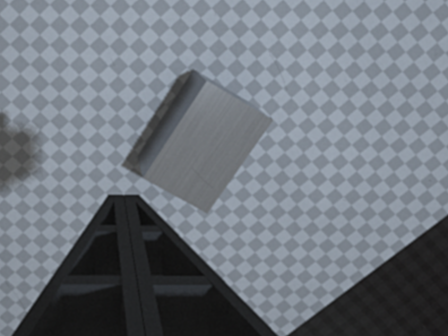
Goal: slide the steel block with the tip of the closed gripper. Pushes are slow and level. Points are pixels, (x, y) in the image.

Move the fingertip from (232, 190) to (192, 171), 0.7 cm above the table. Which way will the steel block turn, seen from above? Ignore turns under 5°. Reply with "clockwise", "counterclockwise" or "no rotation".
clockwise

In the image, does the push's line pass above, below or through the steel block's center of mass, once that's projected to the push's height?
Below it

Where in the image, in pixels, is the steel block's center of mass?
(200, 139)

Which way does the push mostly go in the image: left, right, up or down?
left
